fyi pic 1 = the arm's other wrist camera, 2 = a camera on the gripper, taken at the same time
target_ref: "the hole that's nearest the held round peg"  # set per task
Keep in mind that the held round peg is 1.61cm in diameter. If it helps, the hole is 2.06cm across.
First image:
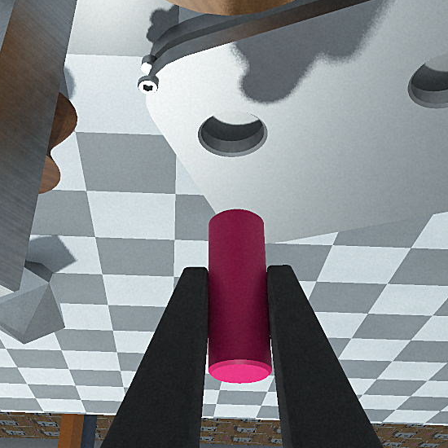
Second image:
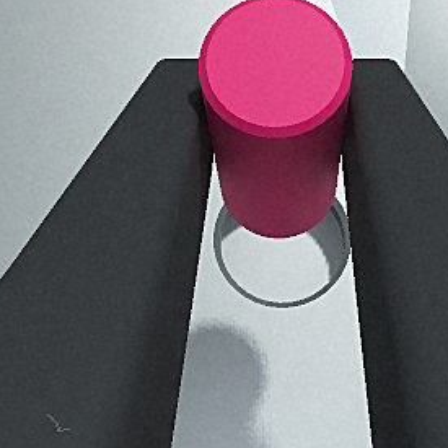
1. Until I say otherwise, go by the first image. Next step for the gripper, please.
It's lined up and straight, so guide it straight in.
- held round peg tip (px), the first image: [236, 222]
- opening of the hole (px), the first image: [232, 135]
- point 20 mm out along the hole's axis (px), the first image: [233, 184]
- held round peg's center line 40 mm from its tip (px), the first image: [239, 355]
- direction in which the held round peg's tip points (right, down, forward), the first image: [0.02, -0.83, 0.56]
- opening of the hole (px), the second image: [282, 238]
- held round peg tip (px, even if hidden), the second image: [278, 182]
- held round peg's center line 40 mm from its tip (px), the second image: [275, 78]
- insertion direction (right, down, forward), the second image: [0.00, 0.39, 0.92]
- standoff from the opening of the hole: 33.9 mm
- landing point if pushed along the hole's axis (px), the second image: [280, 240]
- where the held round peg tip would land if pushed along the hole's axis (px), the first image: [233, 134]
